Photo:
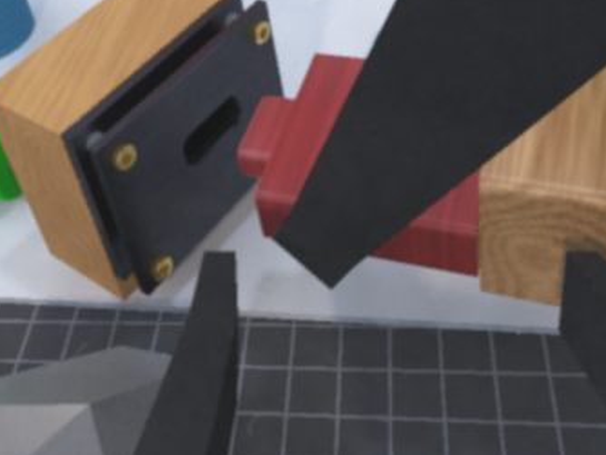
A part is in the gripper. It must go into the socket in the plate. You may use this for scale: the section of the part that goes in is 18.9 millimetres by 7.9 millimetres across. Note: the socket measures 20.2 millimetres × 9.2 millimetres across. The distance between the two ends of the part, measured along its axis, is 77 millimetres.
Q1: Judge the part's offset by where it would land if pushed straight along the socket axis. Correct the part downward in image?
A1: Yes
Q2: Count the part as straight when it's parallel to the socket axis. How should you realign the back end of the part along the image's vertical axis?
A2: Tilt it down
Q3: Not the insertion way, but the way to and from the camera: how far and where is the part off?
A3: 16.7 mm too close to the camera
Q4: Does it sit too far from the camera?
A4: No.
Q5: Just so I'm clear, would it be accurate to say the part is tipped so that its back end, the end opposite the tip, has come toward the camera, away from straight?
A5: No
